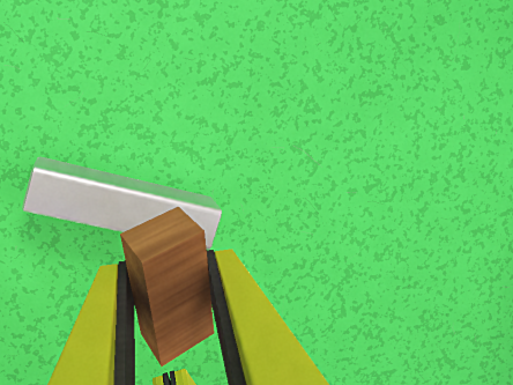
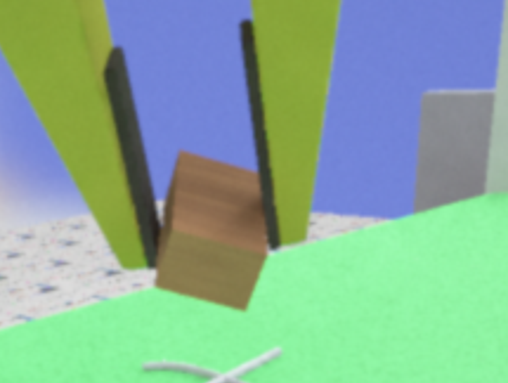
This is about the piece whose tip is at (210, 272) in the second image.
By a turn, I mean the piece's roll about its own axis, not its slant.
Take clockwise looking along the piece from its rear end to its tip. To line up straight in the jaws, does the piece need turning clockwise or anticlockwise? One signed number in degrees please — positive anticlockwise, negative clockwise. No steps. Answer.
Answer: -27
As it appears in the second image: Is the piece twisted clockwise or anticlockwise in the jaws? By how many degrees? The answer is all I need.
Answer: clockwise, 27°
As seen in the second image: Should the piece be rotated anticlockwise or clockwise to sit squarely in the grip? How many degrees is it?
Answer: anticlockwise, 27°
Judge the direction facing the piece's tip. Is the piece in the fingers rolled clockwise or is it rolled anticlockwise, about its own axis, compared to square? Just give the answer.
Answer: clockwise
